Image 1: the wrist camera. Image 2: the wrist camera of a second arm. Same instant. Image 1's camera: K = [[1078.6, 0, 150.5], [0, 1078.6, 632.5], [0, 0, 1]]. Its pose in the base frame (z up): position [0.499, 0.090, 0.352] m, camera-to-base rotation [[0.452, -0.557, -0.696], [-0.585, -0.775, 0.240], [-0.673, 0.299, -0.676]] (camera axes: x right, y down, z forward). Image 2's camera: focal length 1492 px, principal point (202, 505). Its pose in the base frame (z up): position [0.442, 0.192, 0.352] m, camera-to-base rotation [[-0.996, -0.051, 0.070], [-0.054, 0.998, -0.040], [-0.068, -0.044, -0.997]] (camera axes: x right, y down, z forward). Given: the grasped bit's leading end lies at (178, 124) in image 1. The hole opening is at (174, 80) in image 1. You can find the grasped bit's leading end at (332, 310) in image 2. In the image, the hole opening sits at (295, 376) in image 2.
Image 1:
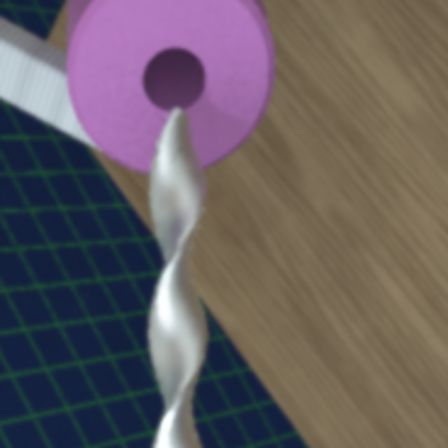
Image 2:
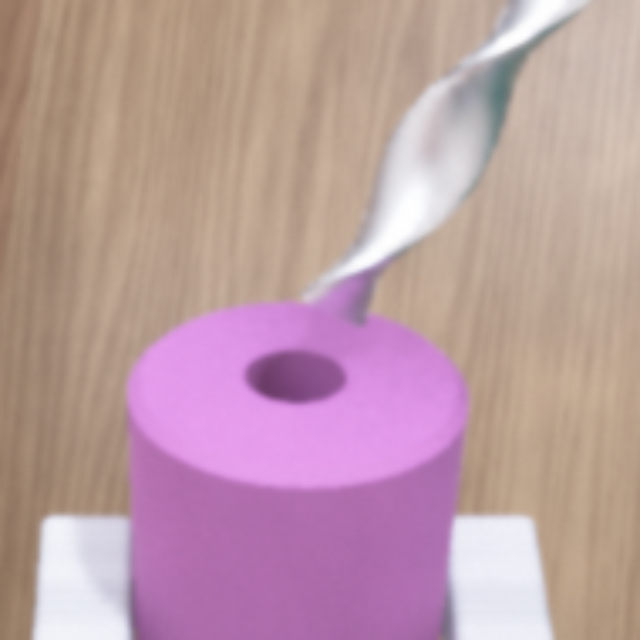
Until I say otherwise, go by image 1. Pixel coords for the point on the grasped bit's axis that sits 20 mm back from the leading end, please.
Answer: (178, 276)
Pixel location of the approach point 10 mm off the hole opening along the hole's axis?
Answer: (178, 119)
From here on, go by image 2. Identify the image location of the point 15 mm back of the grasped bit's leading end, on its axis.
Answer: (444, 143)
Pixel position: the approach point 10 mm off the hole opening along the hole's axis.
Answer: (300, 261)
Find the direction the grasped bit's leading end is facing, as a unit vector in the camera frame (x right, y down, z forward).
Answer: [-0.52, 0.78, 0.35]
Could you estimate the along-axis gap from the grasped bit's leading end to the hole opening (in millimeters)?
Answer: 5.1
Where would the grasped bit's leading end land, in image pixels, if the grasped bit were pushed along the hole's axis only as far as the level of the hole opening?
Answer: (329, 366)
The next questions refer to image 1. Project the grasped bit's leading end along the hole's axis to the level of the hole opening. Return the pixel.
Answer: (176, 104)
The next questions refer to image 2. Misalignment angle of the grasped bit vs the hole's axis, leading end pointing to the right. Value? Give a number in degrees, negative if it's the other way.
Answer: -30
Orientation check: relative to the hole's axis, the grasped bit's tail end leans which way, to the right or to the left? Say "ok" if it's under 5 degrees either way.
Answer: right
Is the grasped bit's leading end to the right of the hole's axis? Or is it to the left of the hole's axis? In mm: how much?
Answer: 2.7 mm right
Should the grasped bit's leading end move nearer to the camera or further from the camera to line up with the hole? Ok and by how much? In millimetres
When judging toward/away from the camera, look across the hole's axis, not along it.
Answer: 1.7 mm nearer
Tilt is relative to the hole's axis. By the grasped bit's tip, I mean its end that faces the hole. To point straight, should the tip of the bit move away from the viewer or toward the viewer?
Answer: away
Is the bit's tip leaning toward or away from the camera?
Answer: It's leaning toward the camera.
